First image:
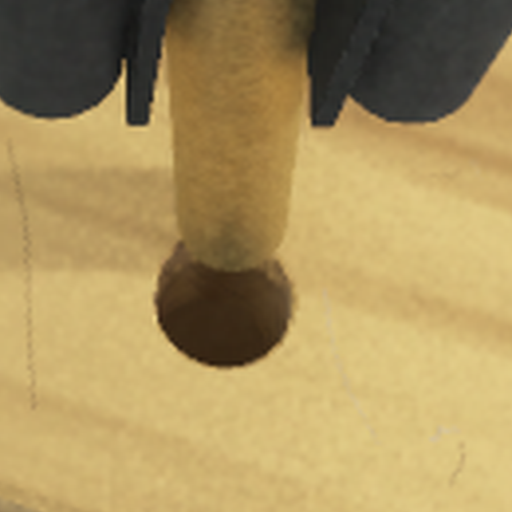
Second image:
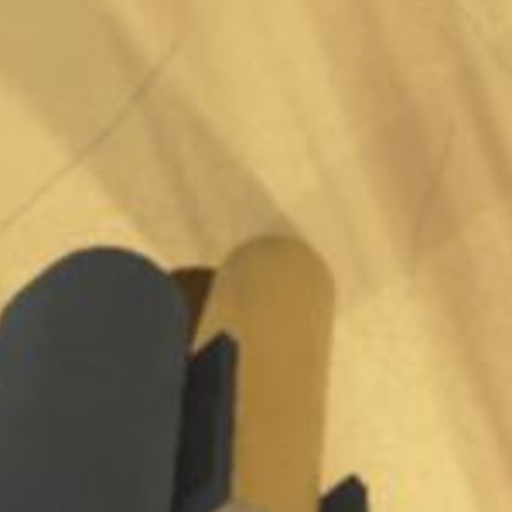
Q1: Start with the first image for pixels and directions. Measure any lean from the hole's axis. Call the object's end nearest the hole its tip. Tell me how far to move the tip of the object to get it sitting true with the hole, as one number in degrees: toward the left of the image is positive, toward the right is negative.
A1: 3.3°
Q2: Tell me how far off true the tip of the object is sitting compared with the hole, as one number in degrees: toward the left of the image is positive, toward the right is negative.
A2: -3.3°
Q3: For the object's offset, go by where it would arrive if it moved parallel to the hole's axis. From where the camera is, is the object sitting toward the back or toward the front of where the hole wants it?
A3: back
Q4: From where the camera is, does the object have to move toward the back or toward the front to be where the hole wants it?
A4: front
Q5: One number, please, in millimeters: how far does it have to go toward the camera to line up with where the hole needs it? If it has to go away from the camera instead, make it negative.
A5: +7.3 mm
